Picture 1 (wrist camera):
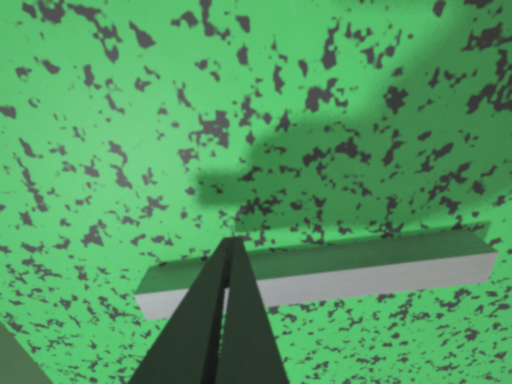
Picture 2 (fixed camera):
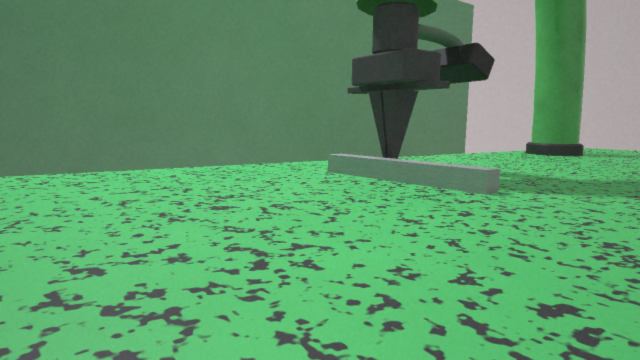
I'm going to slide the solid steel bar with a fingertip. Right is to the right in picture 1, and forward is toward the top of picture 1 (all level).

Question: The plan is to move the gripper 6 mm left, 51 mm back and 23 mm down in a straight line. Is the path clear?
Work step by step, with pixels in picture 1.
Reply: Path of the gripper's tip: [233, 240] to [230, 280]
Height above the table: 7 mm to -15 mm
After 13 mm, a finger hits the solid steel bar at [245, 282].
Answer: No.
